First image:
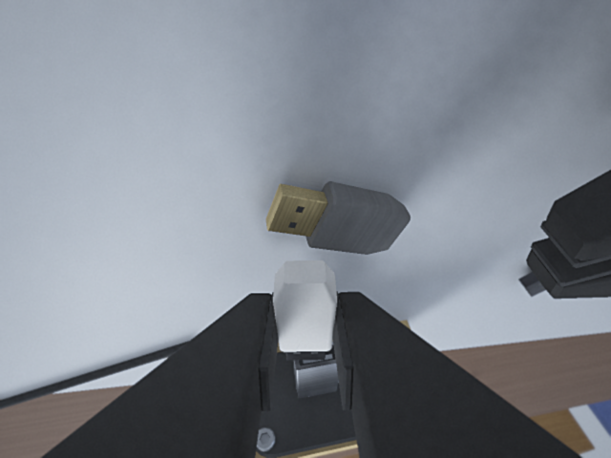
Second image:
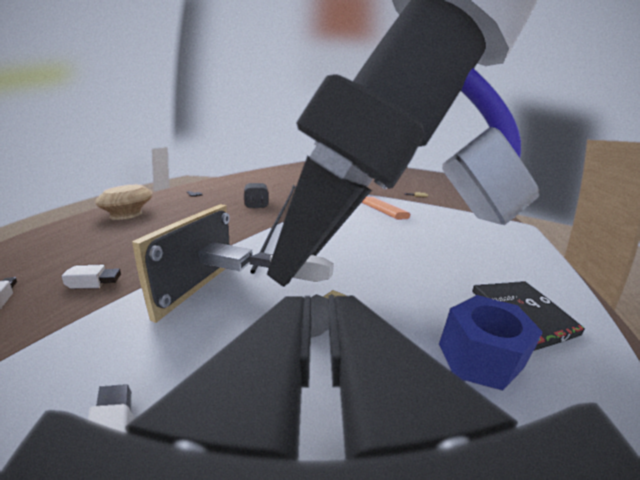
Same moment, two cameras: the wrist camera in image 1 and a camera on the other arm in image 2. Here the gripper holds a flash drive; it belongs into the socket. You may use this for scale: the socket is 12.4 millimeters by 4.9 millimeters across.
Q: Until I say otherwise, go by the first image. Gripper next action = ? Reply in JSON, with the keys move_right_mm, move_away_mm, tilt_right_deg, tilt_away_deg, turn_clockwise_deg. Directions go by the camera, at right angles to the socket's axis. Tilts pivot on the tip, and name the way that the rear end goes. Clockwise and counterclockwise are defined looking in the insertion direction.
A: {"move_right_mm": 3.6, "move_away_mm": 0.9, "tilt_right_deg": 0, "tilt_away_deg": 0, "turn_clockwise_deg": -10}
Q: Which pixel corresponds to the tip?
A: (305, 353)
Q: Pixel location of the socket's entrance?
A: (317, 355)
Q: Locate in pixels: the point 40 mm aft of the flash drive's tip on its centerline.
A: (304, 277)
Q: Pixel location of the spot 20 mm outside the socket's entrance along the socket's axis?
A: (318, 324)
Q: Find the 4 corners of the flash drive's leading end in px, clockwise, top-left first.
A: (286, 346), (324, 346), (325, 360), (286, 360)
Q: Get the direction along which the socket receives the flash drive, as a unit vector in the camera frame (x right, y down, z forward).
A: [0.01, 0.70, 0.71]
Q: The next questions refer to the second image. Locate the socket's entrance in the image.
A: (246, 260)
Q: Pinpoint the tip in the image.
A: (254, 258)
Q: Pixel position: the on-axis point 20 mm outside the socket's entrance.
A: (281, 266)
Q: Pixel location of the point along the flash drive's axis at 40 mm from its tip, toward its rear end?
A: (327, 270)
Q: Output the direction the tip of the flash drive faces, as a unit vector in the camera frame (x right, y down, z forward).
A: [-0.96, -0.14, 0.23]
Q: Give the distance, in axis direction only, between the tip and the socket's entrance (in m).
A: 0.003 m
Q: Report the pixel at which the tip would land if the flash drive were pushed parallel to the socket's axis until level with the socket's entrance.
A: (249, 257)
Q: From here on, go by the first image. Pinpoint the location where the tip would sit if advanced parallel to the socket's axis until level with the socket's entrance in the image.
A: (305, 357)
